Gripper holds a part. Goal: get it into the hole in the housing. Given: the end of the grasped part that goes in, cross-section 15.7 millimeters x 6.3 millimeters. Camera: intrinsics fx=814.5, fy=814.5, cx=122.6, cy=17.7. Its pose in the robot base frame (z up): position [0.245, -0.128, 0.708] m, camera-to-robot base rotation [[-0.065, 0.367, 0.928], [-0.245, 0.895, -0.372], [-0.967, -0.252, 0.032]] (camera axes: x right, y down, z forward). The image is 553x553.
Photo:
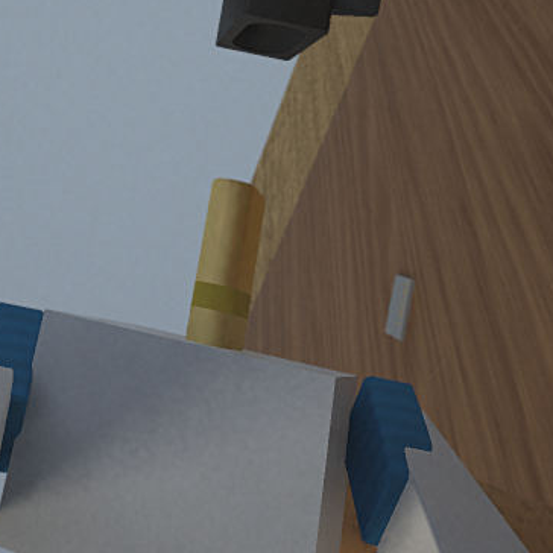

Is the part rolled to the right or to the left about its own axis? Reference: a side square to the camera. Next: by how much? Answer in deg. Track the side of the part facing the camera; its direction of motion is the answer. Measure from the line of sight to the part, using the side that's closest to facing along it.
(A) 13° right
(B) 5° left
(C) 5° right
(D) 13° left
D
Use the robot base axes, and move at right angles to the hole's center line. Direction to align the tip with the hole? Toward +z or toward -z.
+z
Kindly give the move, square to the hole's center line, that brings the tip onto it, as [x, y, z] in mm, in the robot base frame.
[-12.2, 1.8, 1.5]
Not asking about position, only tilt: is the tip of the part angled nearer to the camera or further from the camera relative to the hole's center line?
further
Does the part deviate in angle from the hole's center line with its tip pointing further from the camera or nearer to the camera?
further
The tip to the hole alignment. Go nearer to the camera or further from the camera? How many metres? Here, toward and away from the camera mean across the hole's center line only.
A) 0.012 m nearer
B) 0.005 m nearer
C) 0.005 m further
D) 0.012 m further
A
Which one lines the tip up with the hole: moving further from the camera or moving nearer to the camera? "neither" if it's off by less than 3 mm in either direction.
nearer
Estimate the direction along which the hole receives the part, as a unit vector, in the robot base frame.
[-0.14, -0.99, 0.06]
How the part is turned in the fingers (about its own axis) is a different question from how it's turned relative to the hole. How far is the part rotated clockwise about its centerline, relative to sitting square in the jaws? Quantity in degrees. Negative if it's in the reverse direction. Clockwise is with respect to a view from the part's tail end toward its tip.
-24
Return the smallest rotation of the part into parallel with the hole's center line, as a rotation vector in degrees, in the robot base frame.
[-1, 0, -5]
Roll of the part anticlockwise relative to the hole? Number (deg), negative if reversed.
24
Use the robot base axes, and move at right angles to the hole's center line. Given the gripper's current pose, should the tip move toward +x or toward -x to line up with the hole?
-x
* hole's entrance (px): (267, 39)
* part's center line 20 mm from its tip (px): (218, 326)
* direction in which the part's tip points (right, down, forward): [0.21, -0.92, 0.33]
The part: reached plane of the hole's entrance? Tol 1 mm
no
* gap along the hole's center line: 0.021 m
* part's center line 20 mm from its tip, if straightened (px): (218, 325)
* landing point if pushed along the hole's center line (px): (260, 58)
